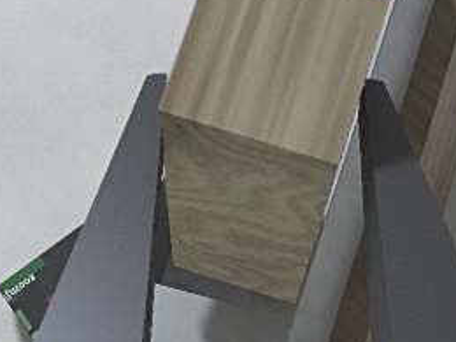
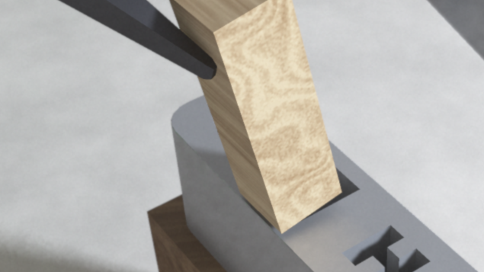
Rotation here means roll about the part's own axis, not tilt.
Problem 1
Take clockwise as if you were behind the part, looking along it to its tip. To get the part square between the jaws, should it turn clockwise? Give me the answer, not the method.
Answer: No
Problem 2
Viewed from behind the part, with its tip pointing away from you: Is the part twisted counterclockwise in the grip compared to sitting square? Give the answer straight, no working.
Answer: No
